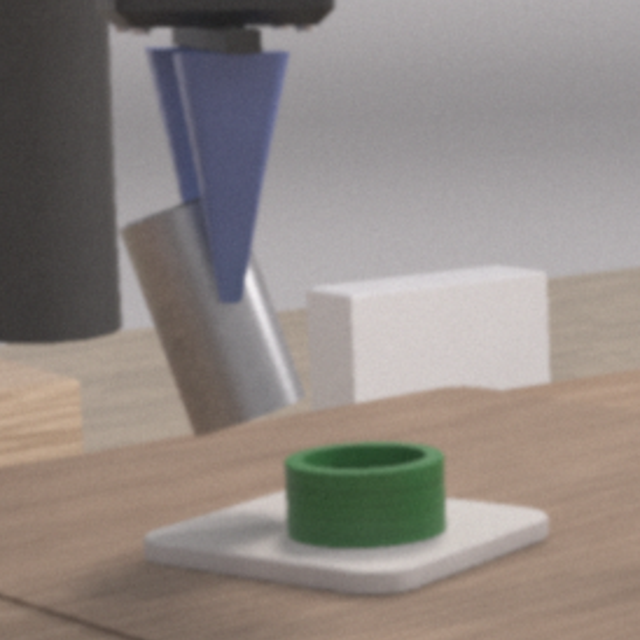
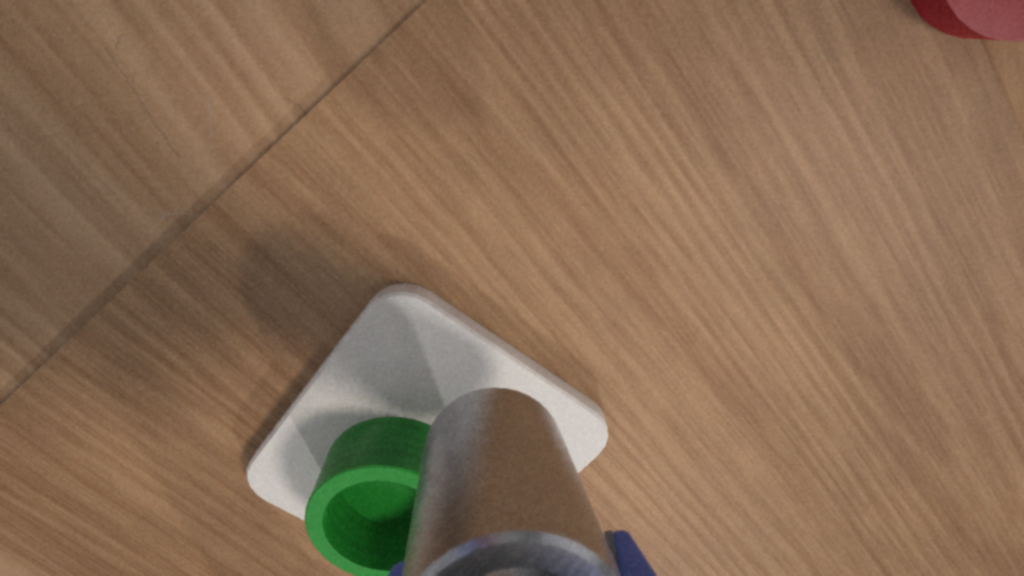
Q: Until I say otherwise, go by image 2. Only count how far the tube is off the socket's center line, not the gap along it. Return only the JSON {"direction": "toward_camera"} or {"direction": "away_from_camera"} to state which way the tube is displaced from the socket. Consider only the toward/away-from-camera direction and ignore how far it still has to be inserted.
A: {"direction": "toward_camera"}

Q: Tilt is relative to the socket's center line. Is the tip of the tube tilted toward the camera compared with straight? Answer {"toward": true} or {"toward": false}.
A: {"toward": false}

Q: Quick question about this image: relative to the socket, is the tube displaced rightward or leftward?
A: It's displaced rightward.
